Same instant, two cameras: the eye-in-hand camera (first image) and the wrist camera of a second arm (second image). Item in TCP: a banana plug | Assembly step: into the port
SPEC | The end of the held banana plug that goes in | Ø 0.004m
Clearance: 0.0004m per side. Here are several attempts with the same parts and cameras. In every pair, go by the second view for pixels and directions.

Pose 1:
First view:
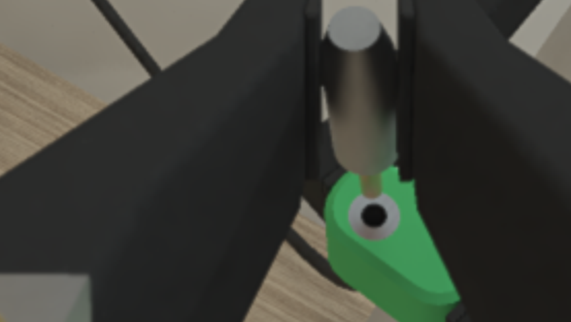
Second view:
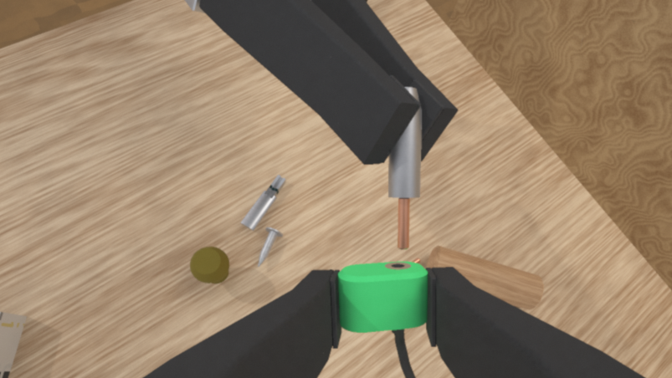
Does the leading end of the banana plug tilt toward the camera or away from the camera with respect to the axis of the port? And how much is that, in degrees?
3.5° toward

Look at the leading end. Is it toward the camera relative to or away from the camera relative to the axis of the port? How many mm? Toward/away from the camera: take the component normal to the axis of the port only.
0.9 mm toward

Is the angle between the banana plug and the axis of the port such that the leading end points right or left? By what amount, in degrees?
0.9° left

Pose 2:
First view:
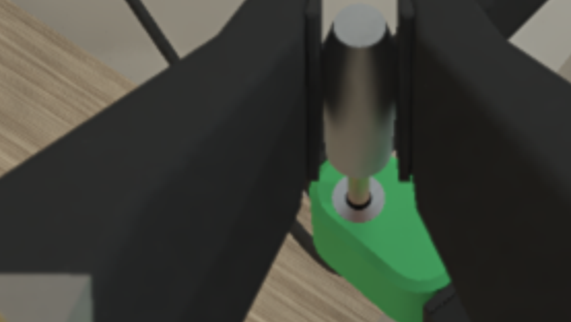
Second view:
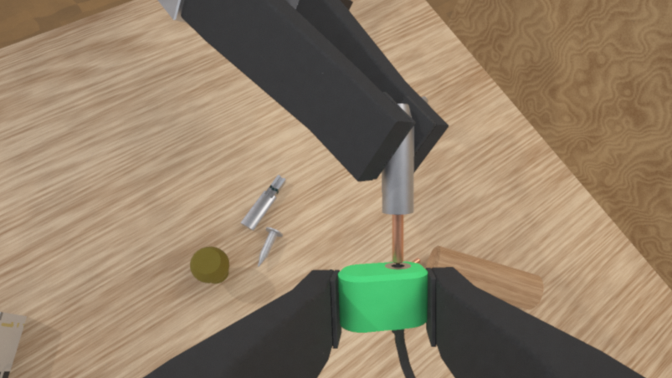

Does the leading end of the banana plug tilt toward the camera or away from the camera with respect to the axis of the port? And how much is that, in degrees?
0.0°

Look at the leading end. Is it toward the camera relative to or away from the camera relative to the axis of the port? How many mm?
0.0 mm

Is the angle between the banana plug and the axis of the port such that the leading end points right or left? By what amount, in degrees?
0.0°

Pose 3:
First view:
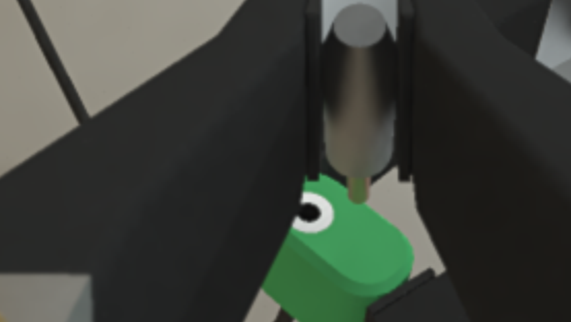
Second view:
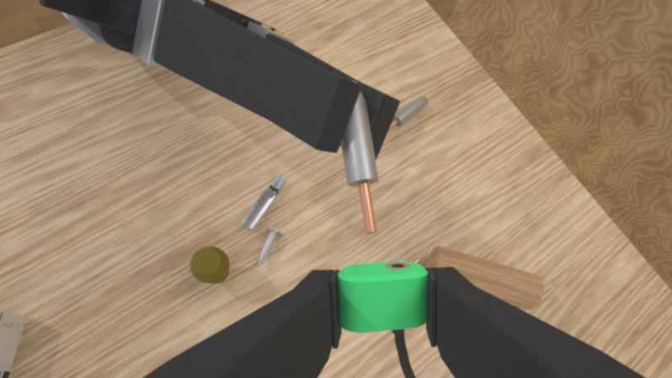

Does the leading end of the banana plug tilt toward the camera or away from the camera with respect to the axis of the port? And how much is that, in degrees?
16.4° toward

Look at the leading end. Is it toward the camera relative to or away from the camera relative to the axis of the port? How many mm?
2.9 mm toward

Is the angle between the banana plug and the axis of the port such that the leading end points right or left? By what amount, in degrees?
8.9° right

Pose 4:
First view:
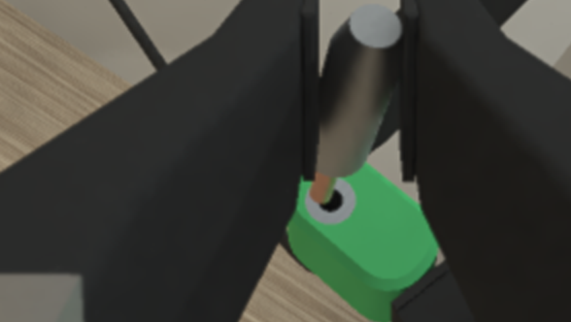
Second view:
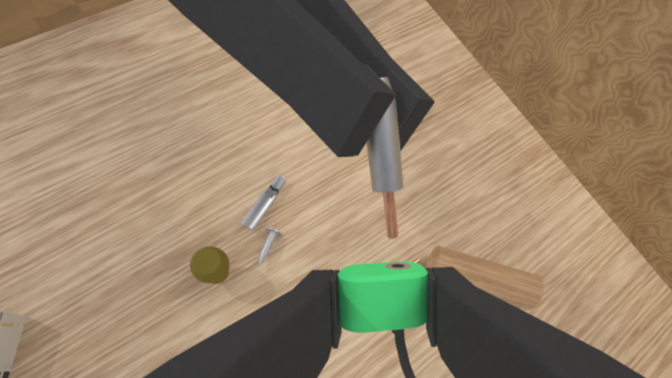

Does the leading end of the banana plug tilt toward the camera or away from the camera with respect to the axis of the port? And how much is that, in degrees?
8.0° away

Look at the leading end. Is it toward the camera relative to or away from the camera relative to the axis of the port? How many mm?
3.2 mm away

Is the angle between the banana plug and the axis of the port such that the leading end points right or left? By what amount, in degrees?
5.3° right

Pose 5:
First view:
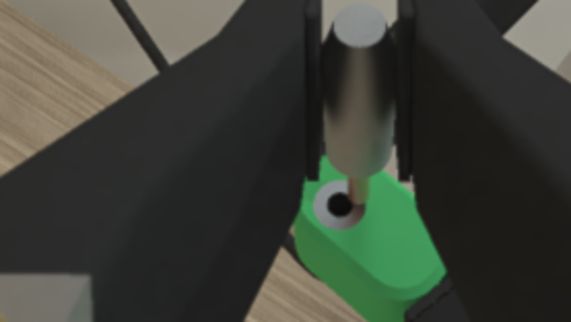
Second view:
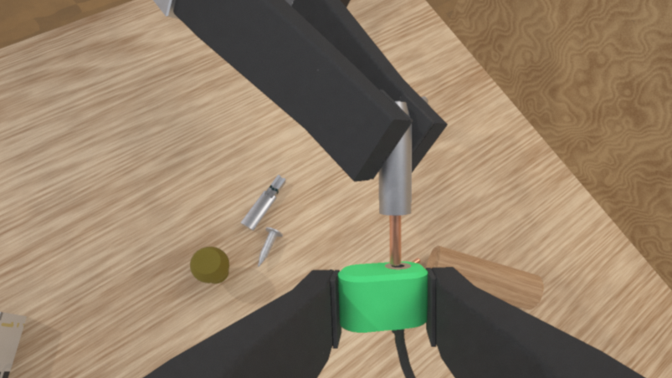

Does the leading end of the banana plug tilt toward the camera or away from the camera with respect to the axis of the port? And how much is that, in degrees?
0.0°

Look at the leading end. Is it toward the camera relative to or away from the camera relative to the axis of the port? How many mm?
3.4 mm toward

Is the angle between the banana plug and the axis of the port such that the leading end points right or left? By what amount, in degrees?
0.0°

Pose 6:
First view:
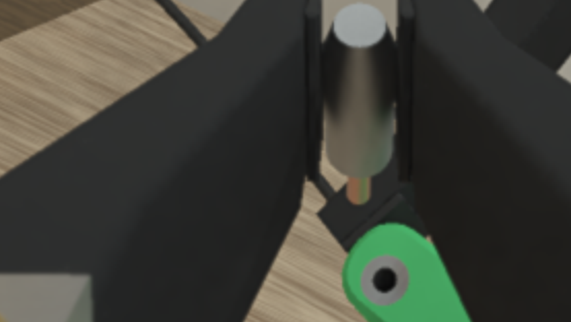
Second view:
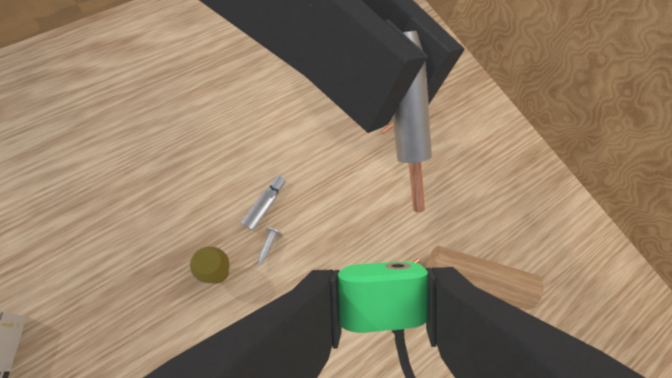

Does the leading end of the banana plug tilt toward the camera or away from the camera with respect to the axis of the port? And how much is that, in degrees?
14.0° away

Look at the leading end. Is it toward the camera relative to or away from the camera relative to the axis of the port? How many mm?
5.0 mm toward

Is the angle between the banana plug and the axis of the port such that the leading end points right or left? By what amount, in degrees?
5.5° right
